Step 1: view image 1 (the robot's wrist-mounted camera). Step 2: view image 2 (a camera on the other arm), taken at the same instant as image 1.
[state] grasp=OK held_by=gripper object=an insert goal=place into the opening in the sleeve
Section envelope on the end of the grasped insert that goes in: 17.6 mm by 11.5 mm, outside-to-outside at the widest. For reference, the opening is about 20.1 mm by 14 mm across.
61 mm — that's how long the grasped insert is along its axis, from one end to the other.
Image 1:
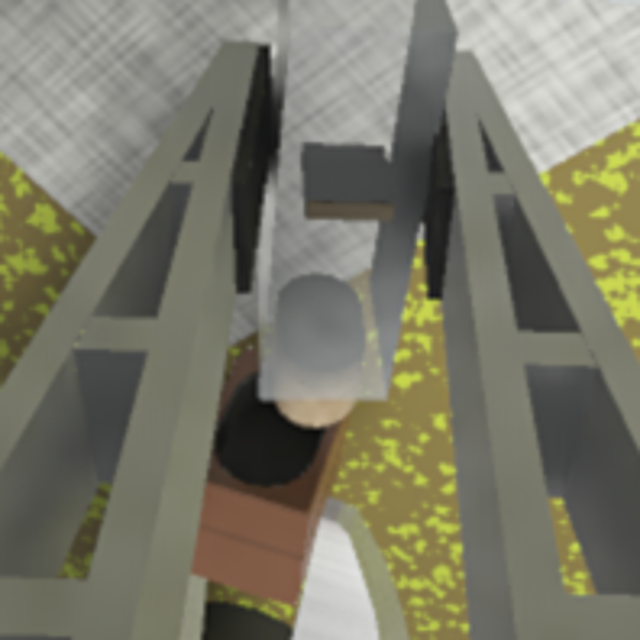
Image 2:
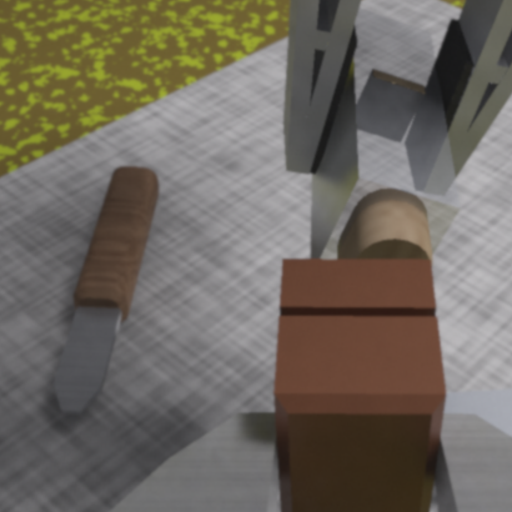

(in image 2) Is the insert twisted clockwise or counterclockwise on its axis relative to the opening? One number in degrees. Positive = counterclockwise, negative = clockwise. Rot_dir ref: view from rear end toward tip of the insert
20
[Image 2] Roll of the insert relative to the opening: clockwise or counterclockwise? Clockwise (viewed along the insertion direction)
Counterclockwise
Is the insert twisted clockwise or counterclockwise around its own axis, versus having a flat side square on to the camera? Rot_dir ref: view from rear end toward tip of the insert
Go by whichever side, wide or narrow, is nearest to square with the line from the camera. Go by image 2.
Counterclockwise
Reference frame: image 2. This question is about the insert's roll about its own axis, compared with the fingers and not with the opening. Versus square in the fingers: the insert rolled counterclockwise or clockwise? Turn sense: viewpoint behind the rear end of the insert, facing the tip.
Counterclockwise
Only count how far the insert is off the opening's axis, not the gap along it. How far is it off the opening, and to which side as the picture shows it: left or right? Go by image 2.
4.5 mm to the right
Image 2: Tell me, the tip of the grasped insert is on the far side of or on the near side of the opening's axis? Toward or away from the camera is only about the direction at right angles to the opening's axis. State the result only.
Far side
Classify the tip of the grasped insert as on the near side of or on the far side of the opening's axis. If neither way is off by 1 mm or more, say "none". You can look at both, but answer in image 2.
Far side
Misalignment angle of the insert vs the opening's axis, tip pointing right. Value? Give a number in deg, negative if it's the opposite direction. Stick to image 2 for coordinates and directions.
0
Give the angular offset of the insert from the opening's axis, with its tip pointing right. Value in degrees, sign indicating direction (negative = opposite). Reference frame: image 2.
0
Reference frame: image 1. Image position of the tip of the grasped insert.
(313, 375)
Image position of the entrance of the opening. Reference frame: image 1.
(273, 423)
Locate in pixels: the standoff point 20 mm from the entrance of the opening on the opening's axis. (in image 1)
(283, 326)
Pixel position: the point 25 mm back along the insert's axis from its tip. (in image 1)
(330, 241)
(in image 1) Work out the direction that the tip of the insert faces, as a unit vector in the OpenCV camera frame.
[-0.12, 0.83, 0.54]
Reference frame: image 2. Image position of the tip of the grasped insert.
(384, 281)
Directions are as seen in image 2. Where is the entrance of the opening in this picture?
(354, 325)
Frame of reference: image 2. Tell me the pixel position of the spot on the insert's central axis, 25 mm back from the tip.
(378, 178)
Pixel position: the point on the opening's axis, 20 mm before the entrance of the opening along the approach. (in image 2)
(352, 231)
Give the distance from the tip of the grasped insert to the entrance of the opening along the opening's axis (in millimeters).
10.4
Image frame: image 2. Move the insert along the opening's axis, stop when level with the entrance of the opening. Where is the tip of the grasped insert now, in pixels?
(387, 333)
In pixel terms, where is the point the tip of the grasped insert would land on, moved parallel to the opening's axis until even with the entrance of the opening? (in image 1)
(306, 424)
